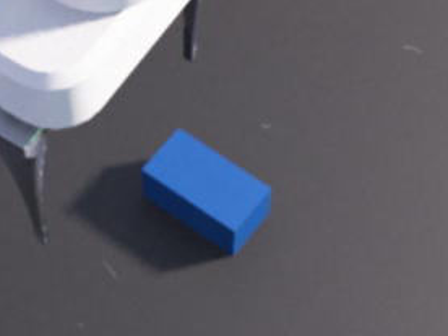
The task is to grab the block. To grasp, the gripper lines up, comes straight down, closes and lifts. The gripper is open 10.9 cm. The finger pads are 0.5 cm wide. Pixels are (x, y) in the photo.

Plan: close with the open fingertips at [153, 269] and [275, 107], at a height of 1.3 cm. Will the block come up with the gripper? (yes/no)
yes
